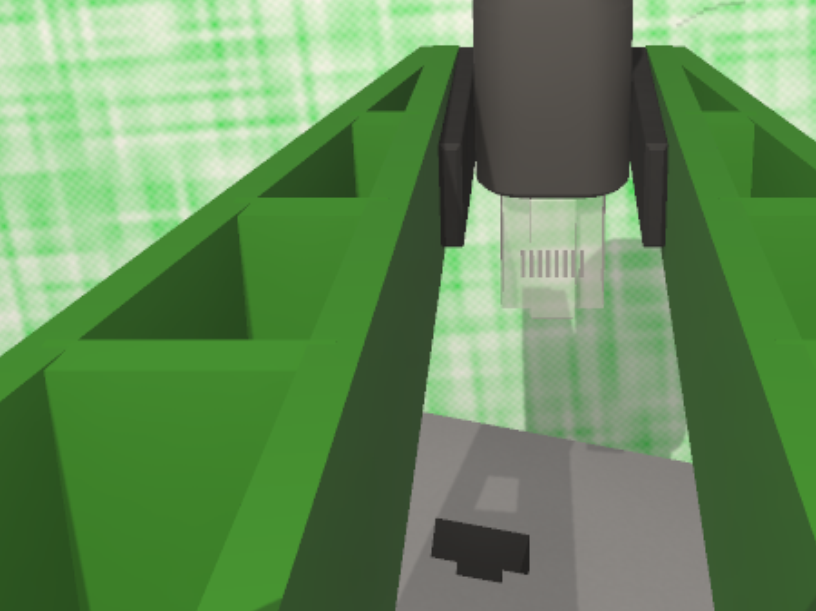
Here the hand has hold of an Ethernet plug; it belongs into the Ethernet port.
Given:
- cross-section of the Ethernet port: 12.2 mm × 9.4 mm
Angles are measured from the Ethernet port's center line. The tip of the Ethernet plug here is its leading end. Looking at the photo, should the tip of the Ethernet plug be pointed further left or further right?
It should be pointed further left.
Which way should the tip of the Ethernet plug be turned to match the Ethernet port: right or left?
Left
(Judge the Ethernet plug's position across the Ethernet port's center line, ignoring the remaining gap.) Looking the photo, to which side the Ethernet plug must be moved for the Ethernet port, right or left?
Left
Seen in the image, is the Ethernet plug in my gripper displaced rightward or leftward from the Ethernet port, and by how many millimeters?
Rightward, 1 mm
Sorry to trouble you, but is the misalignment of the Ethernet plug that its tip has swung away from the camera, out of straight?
Yes
